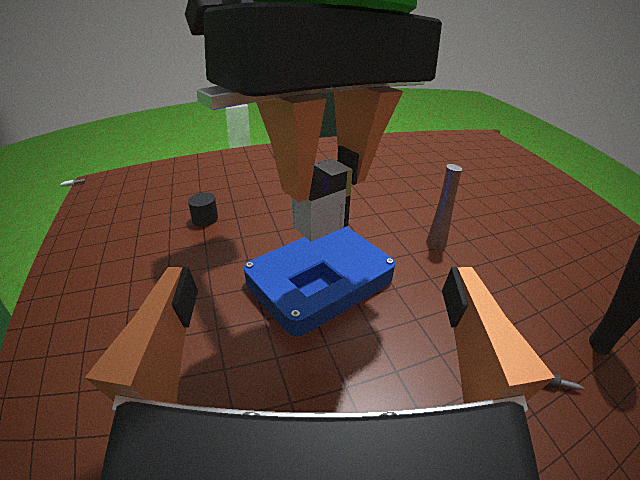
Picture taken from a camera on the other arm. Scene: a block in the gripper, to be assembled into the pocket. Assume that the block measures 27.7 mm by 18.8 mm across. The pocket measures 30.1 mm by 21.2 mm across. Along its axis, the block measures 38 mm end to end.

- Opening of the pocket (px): (315, 277)
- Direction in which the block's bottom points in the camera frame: [-0.02, 0.80, 0.61]
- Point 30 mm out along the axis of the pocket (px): (316, 242)
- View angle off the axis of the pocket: 48°
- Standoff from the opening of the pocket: 43 mm
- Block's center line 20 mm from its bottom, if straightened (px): (321, 197)
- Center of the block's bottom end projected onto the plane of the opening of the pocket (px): (319, 279)
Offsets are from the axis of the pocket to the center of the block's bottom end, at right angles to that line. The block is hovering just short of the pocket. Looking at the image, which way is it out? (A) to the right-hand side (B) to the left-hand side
A
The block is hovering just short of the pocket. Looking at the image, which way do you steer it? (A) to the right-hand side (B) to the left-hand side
B
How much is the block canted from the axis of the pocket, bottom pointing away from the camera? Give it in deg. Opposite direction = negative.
+1
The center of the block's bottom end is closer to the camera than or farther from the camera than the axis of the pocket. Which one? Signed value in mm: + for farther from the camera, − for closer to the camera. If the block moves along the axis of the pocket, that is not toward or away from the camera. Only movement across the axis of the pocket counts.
-2
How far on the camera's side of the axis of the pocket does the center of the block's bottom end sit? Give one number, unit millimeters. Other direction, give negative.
+2
